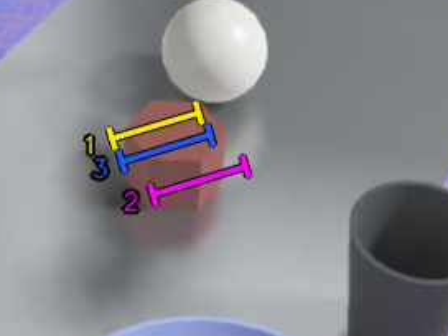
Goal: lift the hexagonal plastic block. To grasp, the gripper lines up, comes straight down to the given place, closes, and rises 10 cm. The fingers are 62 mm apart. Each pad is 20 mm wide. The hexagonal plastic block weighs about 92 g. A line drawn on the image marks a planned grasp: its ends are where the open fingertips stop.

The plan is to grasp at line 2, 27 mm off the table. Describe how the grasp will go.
It slips out as the fingers close.
